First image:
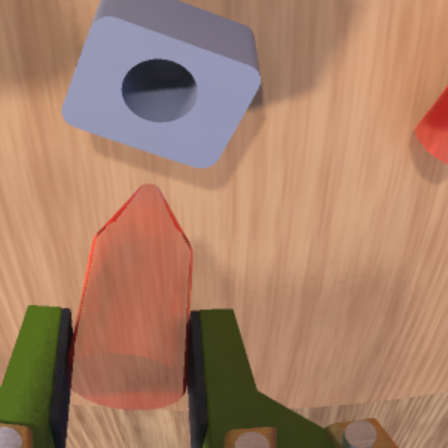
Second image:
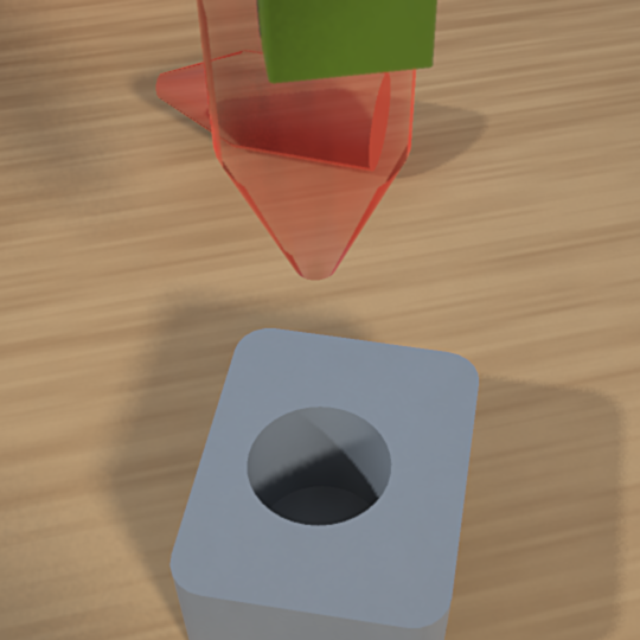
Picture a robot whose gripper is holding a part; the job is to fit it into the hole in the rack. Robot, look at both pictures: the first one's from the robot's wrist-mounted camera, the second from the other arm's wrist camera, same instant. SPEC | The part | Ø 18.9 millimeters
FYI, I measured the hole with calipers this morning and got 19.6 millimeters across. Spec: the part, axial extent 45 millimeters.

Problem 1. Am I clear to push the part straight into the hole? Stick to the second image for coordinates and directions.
Yes. It's lined up and straight, so slide it straight in.
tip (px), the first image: [149, 191]
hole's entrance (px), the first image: [159, 91]
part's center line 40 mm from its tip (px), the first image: [129, 356]
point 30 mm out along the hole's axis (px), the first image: [150, 168]
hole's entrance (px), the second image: [319, 463]
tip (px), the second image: [315, 264]
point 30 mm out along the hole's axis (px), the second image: [315, 313]
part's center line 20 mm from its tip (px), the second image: [311, 110]
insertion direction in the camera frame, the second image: [-0.02, 0.60, 0.80]
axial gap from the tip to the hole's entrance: 37 mm
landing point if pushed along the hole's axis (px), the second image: [320, 461]
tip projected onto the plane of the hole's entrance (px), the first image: [160, 92]
